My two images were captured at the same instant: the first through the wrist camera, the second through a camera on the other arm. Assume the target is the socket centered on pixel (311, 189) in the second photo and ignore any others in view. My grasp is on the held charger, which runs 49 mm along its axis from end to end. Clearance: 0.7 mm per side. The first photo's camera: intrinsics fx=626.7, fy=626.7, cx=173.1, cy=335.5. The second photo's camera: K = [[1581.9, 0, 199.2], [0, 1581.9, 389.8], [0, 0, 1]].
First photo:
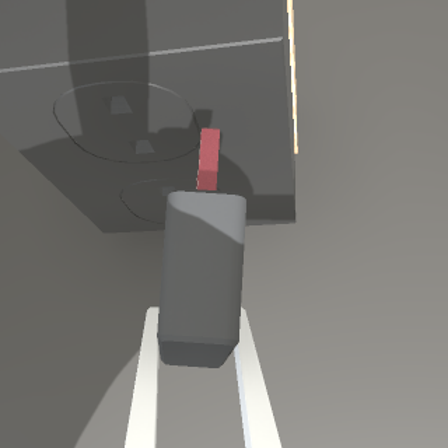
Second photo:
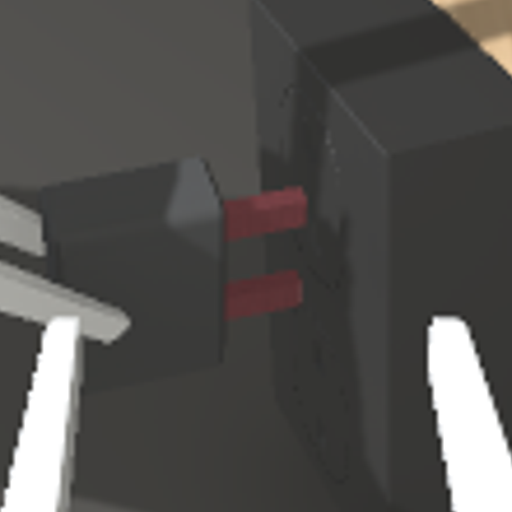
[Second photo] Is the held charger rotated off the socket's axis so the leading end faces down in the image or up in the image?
Down
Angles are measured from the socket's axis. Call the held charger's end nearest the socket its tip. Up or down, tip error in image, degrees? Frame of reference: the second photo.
Down 3°
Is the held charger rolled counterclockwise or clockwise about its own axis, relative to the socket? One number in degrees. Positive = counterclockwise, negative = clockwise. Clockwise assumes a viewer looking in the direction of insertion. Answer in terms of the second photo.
-12
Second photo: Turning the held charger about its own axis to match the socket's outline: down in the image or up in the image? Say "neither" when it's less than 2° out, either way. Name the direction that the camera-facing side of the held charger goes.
Up
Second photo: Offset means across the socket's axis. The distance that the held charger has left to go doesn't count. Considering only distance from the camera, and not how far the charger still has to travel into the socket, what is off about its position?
It is too close to the camera
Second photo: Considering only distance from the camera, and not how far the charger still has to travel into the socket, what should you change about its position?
Move it farther from the camera
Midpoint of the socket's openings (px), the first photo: (130, 127)
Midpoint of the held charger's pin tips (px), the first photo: (207, 155)
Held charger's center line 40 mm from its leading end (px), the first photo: (196, 319)
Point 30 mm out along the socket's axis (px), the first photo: (127, 244)
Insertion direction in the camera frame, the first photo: [0.02, -0.99, 0.15]
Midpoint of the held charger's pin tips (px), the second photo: (302, 247)
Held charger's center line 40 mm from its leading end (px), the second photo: (98, 288)
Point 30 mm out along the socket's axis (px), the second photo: (169, 223)
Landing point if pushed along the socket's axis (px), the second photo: (347, 236)
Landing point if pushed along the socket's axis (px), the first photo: (207, 119)
